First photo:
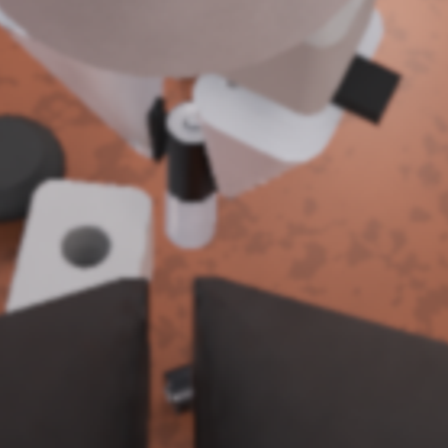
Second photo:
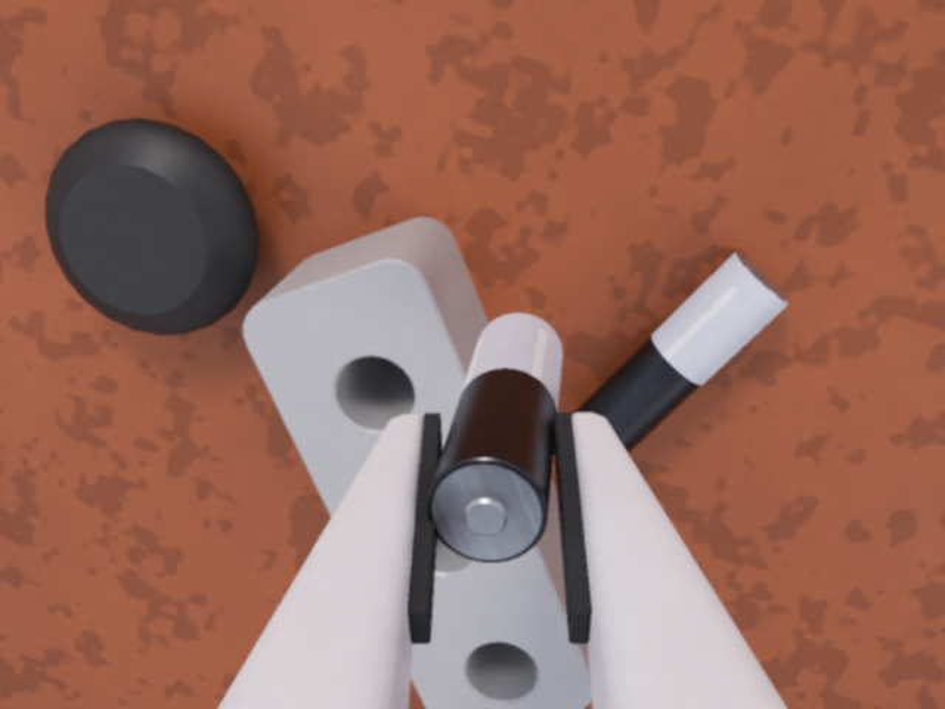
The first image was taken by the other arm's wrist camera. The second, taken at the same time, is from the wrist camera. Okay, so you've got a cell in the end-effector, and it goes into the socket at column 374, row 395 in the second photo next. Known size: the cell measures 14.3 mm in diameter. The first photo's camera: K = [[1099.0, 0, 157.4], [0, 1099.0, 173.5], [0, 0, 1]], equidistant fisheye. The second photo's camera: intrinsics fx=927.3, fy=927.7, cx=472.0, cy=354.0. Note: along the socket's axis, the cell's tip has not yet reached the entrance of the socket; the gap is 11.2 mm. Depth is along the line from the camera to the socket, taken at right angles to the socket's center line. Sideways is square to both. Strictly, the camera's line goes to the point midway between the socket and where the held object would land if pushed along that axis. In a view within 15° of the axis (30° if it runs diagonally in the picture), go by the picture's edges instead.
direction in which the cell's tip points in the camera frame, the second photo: [0.12, -0.38, 0.92]
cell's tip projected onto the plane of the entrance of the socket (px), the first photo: (189, 248)
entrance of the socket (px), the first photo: (85, 246)
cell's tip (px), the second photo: (519, 352)
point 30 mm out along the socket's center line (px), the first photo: (78, 188)
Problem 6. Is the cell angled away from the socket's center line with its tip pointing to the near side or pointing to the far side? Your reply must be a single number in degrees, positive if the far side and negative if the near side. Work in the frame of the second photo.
0
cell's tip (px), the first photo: (190, 228)
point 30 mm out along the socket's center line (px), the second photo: (329, 473)
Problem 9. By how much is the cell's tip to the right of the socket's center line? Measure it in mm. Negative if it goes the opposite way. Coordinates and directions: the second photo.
20.7
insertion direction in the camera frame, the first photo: [0.02, 0.59, 0.81]
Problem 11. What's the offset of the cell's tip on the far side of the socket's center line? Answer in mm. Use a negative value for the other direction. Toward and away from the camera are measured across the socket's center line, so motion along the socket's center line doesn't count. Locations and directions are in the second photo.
-23.7
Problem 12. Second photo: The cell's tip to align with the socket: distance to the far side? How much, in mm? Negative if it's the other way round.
23.7
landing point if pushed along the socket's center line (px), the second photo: (525, 329)
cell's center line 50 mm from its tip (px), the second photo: (486, 513)
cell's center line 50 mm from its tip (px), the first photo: (193, 122)
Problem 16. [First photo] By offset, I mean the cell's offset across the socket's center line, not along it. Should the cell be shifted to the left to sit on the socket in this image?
Yes
